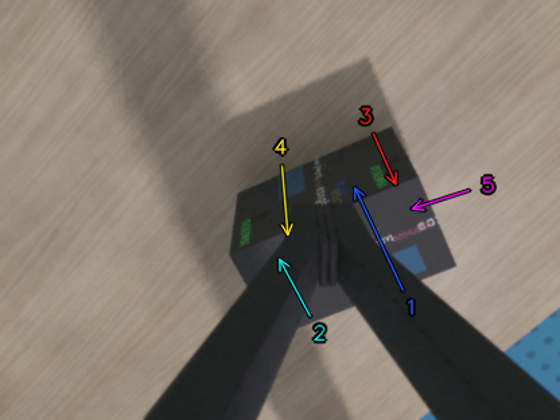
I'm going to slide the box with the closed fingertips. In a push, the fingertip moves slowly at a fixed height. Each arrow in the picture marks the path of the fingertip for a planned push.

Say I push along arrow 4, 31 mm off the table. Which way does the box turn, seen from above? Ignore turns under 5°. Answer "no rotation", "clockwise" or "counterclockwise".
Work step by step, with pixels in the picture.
The push goes from (282, 165) to (287, 234).
In the picture, it goes mostly down.
The center of mass is at (336, 226). Projected to the push's height, it's at (335, 220).
The push's line passes left of the center of mass.
Pushing down, left of the center of mass, turns it counterclockwise.
Answer: counterclockwise
